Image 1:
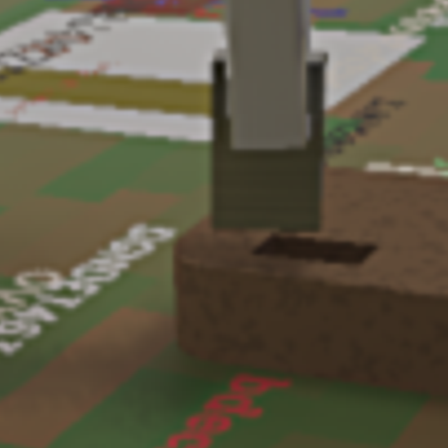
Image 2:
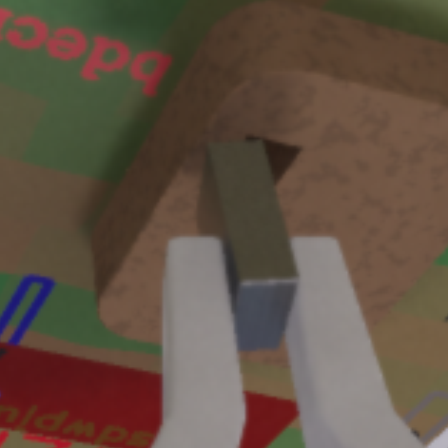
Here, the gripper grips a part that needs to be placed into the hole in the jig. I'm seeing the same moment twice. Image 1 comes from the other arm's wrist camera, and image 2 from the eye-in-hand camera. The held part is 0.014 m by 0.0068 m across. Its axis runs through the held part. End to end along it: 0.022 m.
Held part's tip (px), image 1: x=266, y=224
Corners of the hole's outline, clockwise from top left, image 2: x=247, y=134, x=303, y=147, x=250, y=222, x=197, y=210
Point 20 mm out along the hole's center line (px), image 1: x=313, y=103
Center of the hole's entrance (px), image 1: x=314, y=249
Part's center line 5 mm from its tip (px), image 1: x=267, y=186
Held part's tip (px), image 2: x=227, y=177
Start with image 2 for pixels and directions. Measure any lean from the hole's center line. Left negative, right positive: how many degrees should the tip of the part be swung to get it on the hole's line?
2°
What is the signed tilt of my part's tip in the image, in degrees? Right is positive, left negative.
-2°
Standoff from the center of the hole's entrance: 5.2 mm
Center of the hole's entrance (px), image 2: x=249, y=179
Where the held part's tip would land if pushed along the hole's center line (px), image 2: x=221, y=148
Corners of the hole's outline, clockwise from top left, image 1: x=249, y=253, x=272, y=233, x=380, y=245, x=359, y=266
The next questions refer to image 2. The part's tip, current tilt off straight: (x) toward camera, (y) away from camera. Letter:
x
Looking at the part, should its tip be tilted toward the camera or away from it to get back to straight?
away
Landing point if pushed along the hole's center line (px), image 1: x=267, y=261
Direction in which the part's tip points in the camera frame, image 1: [0.02, 0.92, 0.40]
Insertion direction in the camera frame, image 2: [-0.02, -0.75, 0.66]
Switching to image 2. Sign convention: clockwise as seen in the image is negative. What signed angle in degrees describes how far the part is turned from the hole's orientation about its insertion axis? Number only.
19
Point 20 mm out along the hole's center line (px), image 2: x=272, y=296
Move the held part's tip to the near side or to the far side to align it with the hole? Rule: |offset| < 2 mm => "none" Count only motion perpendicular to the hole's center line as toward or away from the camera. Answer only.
Far side
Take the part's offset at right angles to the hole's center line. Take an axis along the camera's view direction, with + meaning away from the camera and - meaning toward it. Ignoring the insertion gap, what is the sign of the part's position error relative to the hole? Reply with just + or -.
-
